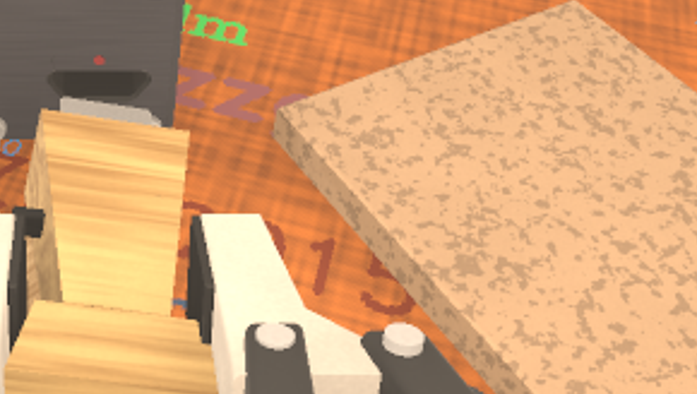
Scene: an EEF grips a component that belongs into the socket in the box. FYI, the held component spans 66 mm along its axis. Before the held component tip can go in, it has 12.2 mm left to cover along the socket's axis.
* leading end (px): x=103, y=112
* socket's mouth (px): x=98, y=86
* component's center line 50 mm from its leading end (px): x=108, y=324
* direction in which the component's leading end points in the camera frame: [0.00, -0.66, 0.75]
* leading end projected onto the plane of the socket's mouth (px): x=102, y=67
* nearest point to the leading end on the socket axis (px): x=99, y=131
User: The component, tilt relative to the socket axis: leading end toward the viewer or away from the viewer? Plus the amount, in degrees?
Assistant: away, 7°
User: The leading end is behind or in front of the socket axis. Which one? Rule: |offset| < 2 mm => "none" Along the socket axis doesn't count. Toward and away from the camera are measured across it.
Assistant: in front
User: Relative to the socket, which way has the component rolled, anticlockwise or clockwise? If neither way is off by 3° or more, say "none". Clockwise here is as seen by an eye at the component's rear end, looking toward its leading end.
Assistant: clockwise
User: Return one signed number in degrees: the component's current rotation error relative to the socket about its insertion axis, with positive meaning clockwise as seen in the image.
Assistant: 11
